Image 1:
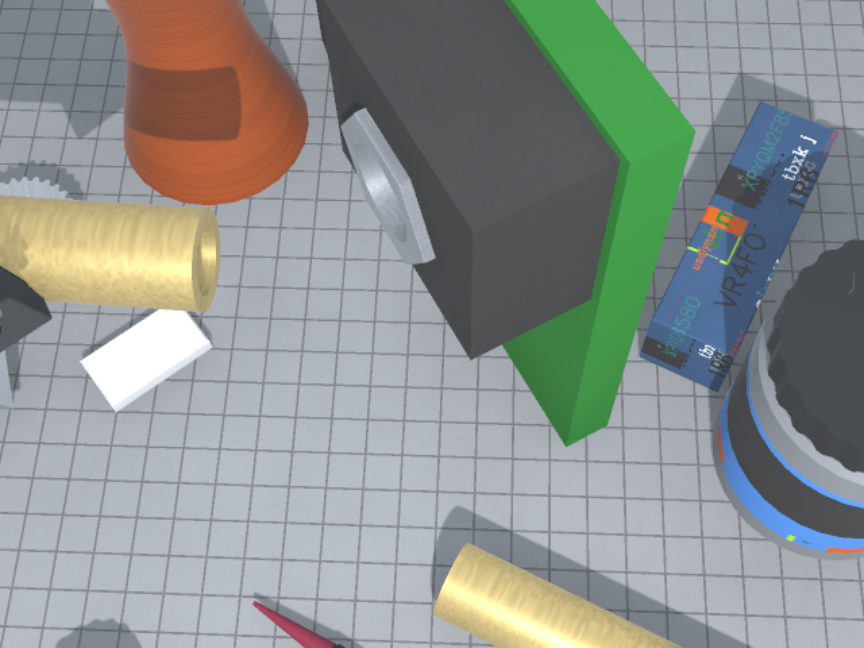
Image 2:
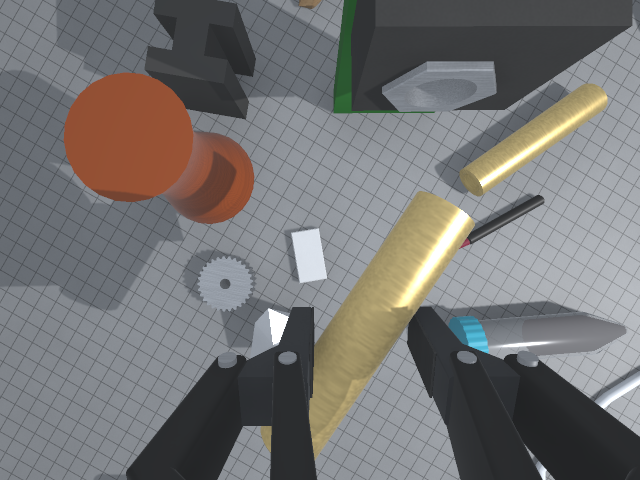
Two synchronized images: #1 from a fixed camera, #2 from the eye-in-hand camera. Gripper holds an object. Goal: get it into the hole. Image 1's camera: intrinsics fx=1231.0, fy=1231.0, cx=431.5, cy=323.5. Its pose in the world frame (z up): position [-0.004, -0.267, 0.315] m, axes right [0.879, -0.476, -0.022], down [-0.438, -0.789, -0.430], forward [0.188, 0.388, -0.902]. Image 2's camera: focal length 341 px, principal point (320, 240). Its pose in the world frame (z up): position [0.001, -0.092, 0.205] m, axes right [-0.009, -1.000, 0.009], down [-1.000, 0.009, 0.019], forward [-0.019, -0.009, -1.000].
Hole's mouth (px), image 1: (381, 192)
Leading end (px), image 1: (206, 260)
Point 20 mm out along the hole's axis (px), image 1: (298, 231)
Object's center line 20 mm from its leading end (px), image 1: (112, 254)
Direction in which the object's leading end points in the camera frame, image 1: [0.99, 0.07, -0.08]
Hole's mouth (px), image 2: (439, 94)
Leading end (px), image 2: (444, 209)
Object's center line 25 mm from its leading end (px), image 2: (403, 270)
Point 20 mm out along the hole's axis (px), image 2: (439, 151)
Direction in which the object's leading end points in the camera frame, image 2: [0.55, -0.83, -0.03]
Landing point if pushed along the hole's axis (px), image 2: (444, 87)
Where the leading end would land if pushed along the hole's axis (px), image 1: (379, 179)
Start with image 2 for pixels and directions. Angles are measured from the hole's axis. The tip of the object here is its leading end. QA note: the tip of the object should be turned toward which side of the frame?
Left
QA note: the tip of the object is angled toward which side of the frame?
Right
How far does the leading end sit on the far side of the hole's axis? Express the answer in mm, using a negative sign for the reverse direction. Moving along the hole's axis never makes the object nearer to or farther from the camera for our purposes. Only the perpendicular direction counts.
-4.9
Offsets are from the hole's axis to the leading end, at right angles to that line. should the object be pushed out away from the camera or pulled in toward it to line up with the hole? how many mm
pushed out away from the camera, 4.9 mm
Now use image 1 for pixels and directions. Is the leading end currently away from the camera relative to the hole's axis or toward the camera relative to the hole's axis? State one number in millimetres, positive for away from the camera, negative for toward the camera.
-4.5
